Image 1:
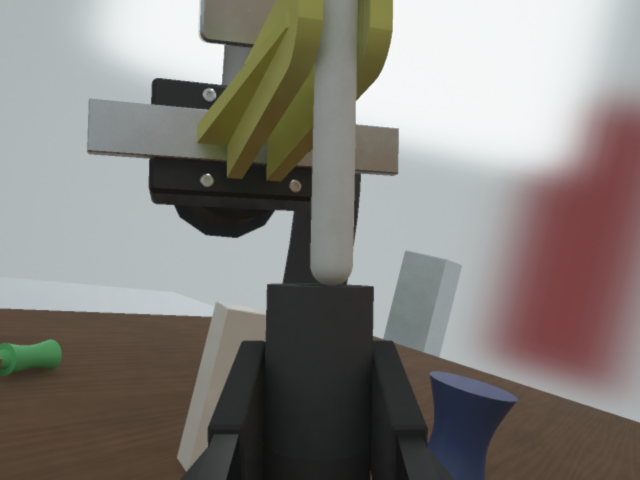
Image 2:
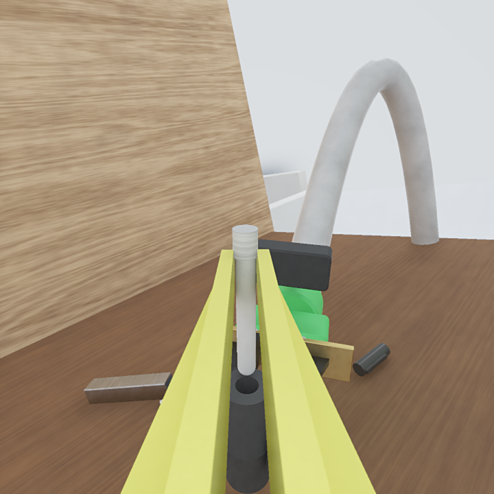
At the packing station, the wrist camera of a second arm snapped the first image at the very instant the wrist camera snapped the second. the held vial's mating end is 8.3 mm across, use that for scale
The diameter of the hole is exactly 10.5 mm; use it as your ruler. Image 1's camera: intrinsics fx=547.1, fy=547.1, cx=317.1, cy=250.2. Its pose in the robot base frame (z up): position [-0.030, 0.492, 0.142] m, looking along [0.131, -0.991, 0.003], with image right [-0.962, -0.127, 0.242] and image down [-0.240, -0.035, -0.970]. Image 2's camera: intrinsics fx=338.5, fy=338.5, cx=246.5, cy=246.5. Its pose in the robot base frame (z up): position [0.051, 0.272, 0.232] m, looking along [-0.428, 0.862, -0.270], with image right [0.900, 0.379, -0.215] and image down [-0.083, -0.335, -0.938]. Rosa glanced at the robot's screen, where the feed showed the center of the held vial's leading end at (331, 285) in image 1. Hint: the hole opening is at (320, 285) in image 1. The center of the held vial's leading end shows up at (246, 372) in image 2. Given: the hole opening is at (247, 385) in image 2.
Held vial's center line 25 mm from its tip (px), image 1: (333, 157)
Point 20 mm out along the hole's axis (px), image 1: (322, 188)
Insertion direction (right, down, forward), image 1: [-0.02, 1.00, -0.03]
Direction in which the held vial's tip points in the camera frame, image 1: [-0.02, 1.00, -0.03]
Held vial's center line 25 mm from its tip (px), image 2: (246, 326)
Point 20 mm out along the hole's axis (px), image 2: (246, 347)
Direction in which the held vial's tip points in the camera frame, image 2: [0.01, 0.93, 0.36]
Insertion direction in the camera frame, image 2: [0.01, 0.93, 0.36]
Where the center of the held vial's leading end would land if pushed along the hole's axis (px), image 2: (246, 373)
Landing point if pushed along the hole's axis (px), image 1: (331, 286)

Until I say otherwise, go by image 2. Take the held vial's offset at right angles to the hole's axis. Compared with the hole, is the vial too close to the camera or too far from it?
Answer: Too far
